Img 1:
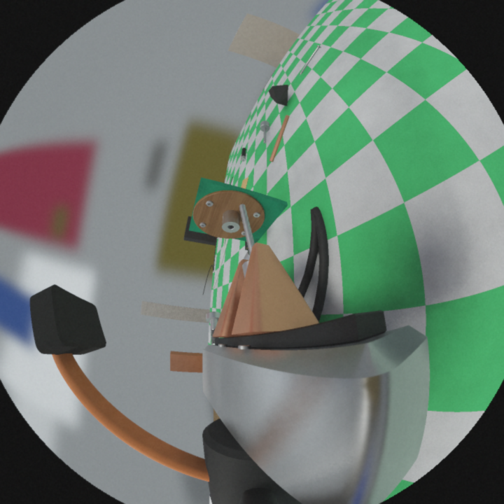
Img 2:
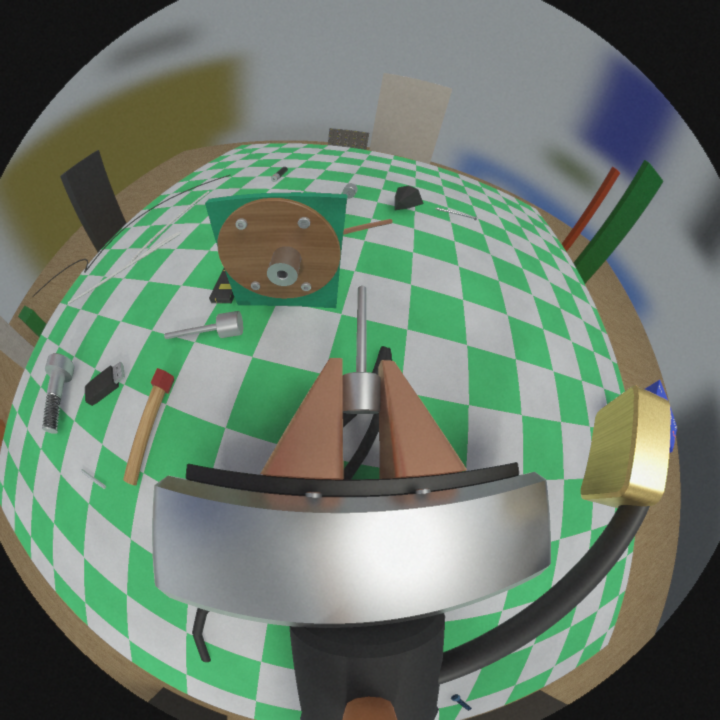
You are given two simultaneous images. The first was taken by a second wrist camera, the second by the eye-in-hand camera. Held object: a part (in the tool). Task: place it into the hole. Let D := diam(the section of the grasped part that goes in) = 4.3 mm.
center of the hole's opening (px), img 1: (230,227)
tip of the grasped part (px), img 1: (242,205)
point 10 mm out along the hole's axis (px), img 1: (230,236)
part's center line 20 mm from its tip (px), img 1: (247,228)
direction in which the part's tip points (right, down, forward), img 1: [-0.21, -0.89, 0.40]
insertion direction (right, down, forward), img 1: [-0.04, -0.87, 0.49]
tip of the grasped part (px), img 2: (362,287)
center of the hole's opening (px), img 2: (282,275)
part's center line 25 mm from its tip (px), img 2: (361,334)
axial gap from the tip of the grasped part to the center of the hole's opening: 11.2 mm
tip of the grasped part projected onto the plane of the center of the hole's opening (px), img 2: (361,272)
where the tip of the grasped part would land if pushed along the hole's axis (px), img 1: (241,195)
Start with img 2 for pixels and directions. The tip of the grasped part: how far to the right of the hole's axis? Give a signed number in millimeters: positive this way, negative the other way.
40.8
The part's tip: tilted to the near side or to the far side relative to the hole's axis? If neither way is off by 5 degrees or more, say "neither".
near side
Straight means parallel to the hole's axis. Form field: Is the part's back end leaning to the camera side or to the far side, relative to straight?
The back end leans 11° to the far side.
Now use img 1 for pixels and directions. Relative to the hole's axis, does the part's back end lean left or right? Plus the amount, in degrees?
10 degrees right
